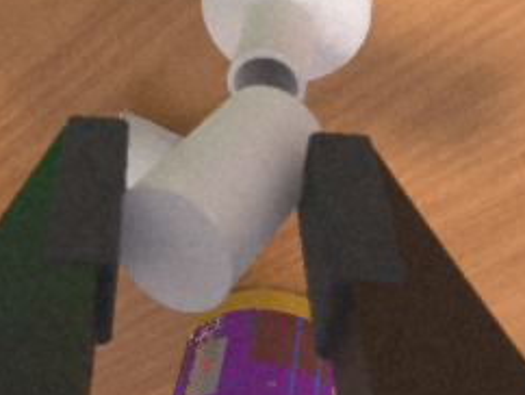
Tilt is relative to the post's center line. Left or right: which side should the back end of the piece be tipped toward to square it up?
Right

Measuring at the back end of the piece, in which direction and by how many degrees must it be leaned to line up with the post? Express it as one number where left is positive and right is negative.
-19°

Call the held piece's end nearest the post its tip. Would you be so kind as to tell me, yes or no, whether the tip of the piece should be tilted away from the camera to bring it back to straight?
No

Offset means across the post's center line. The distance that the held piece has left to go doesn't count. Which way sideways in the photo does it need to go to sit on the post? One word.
left

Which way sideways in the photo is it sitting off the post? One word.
right

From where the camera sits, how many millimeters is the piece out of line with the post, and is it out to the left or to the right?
2.9 mm, to the right

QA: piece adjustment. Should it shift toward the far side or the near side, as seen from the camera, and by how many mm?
Near side, 2.2 mm

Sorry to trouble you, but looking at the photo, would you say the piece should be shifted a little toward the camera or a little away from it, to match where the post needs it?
toward
